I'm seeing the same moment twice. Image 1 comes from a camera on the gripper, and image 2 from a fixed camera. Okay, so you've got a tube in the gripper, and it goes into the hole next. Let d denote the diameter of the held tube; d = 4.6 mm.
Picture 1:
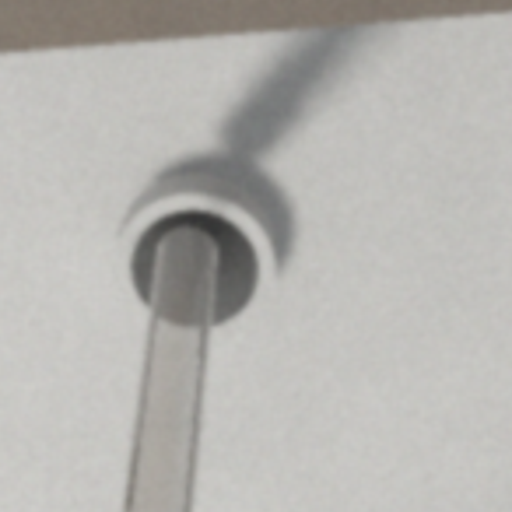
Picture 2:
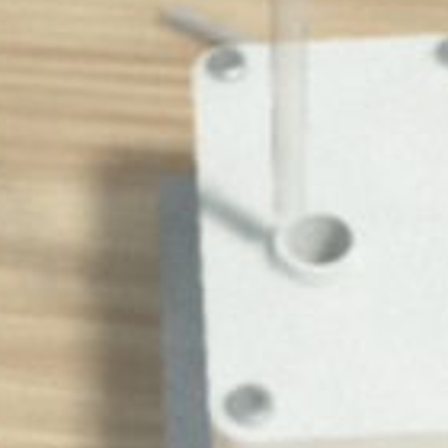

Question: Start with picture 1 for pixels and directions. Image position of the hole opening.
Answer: x=194, y=269

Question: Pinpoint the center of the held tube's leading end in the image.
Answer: x=187, y=254

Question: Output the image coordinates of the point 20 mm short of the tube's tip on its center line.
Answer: x=172, y=380

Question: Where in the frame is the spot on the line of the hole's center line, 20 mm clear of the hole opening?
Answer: x=181, y=391

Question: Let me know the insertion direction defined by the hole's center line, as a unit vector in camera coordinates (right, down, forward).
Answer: [0.00, -0.62, 0.79]

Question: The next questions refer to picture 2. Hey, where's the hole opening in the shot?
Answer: x=318, y=238

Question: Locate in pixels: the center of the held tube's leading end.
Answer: x=289, y=209

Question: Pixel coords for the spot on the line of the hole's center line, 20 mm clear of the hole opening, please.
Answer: x=320, y=140

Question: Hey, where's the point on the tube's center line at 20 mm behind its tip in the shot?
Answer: x=288, y=106

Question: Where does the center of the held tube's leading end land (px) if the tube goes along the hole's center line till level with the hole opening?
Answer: x=289, y=239

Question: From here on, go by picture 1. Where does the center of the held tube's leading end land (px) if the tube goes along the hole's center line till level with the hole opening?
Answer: x=191, y=218

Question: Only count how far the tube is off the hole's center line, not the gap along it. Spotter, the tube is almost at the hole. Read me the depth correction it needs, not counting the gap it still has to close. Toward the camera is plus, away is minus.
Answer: -4.2 mm

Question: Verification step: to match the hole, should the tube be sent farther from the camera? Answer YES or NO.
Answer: YES

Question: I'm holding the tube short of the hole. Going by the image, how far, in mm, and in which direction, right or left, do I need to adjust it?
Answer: 0.7 mm, right

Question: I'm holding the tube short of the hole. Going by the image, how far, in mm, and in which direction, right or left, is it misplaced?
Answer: 0.7 mm, left
